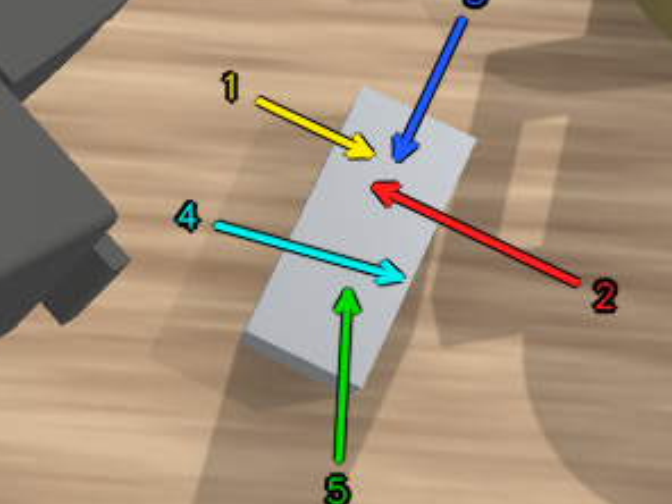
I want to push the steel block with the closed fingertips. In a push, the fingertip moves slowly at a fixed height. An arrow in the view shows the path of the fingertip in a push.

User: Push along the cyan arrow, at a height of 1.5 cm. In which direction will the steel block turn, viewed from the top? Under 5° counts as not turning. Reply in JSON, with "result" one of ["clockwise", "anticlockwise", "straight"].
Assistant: {"result": "anticlockwise"}
